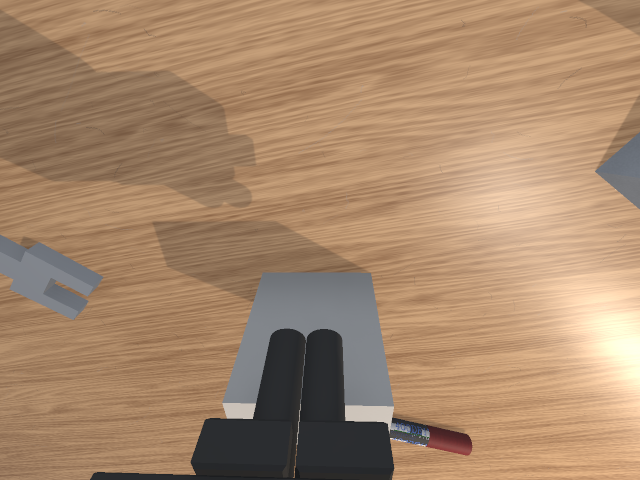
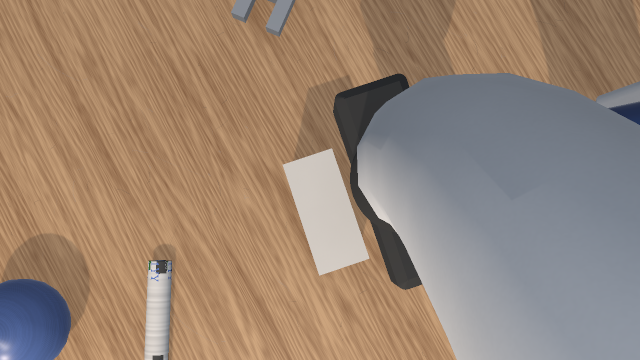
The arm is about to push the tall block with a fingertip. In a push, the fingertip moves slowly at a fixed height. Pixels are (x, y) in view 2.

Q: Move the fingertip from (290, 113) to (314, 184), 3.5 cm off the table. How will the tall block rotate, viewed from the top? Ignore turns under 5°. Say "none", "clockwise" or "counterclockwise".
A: none
